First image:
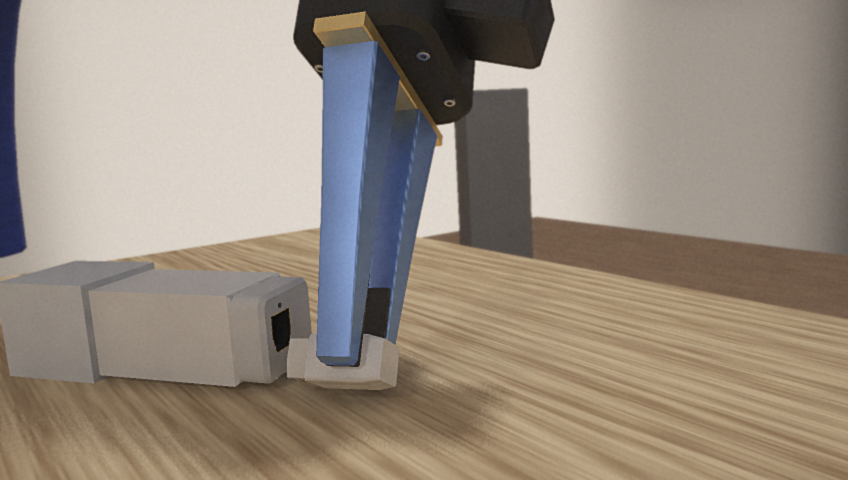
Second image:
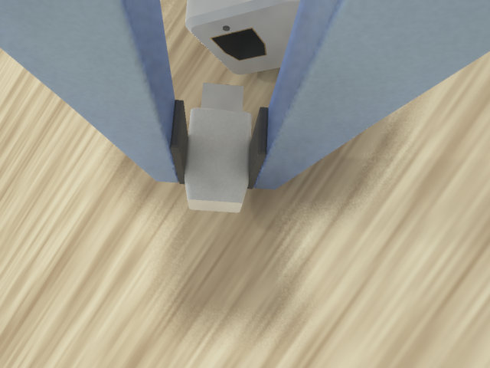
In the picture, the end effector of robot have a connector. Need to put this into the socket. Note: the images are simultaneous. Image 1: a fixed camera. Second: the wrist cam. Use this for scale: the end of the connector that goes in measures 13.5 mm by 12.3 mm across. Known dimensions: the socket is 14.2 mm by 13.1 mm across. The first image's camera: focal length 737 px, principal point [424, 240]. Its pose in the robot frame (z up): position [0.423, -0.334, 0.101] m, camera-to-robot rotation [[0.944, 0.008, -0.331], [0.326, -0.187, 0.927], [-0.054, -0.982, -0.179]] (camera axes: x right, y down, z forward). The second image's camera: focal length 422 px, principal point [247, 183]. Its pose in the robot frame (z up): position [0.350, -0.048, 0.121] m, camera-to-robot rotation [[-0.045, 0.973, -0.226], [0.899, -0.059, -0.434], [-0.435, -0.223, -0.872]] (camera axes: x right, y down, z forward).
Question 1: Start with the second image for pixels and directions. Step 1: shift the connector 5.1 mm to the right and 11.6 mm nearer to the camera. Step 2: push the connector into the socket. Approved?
Not yet. Swing the connector's rear end 2 degrees further from the camera, pivoting on its tip. Twist it 31 degrees anticlockwise, as seen from its rear end. Then make that move, and slide it straight in.
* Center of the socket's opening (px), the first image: [281, 330]
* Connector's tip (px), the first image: [295, 360]
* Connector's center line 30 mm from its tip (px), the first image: [372, 362]
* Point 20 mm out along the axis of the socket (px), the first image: [329, 333]
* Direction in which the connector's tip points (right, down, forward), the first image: [-0.95, 0.03, 0.32]
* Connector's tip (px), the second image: [222, 94]
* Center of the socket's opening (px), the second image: [242, 45]
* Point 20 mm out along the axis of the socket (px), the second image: [238, 108]
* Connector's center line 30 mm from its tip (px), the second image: [216, 185]
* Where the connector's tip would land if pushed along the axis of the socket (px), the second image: [224, 64]
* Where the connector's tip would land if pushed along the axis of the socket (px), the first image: [269, 358]
